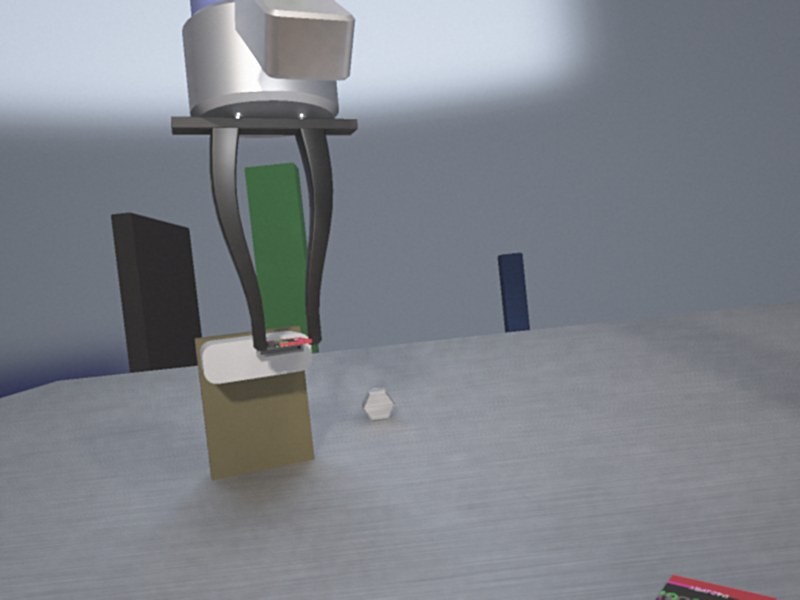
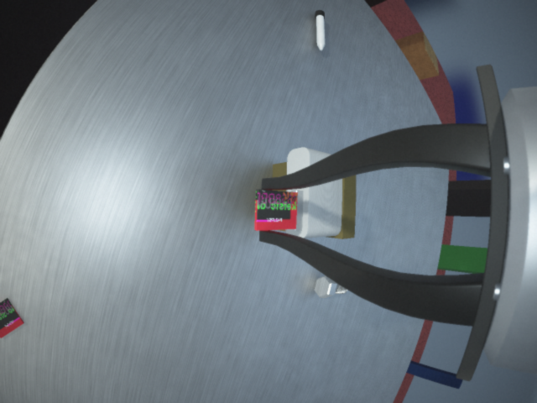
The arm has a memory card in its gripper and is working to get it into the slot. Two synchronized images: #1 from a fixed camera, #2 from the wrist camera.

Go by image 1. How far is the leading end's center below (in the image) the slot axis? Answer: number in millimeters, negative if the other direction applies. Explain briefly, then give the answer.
Leading end at [280, 341], slot at [281, 350]
Gap along the axis ≈ 2.6 mm
Pushed straight in, it lands at [279, 340]
Its miss has a component of 9.5 px toward the top of the picture
Scale that way ≈ 1.66 px/mm
Offset = 9.5 / 1.66 = 5.7 mm
Answer: -5.7
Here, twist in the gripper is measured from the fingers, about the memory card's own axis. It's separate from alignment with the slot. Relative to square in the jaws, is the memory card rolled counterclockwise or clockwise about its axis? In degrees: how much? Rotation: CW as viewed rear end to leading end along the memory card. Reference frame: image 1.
0 degrees
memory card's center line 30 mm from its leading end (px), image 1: [289, 343]
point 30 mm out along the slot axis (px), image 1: [290, 354]
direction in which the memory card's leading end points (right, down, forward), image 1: [-0.35, 0.02, 0.94]
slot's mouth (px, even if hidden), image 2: [293, 210]
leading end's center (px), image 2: [296, 210]
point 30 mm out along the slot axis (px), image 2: [256, 209]
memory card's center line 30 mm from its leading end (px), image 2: [258, 210]
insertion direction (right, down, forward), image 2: [0.80, 0.04, 0.60]
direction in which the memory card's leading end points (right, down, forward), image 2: [0.79, 0.04, 0.61]
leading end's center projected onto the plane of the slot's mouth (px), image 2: [298, 210]
